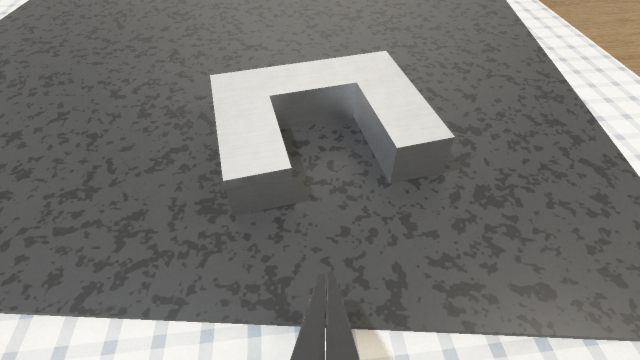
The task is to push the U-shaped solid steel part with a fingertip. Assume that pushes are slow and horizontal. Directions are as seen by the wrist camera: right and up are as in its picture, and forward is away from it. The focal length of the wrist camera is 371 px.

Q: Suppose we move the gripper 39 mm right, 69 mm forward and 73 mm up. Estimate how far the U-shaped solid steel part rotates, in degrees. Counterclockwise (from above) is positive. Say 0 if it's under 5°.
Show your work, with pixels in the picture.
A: The push goes from (326, 294) to (401, 110).
In the picture, it goes mostly up.
The center of mass is at (317, 114).
The push's line passes right of the center of mass.
Pushing up, right of the center of mass, turns it counterclockwise.
Answer: 25
